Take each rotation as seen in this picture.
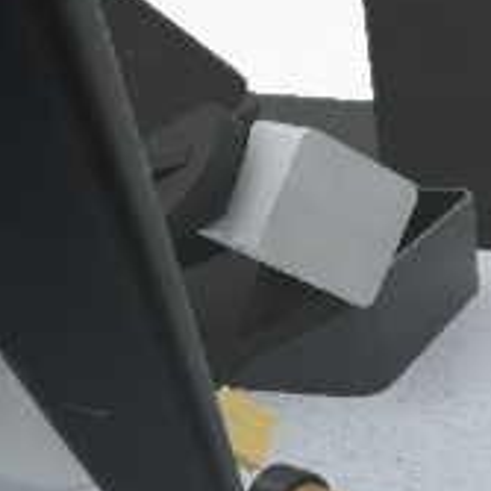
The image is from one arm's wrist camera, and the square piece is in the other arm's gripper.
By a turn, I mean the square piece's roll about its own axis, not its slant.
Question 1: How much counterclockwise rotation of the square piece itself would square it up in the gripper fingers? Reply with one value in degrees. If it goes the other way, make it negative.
-8
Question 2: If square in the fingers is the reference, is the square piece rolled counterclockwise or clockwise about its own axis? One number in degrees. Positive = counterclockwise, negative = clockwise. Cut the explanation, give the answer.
8
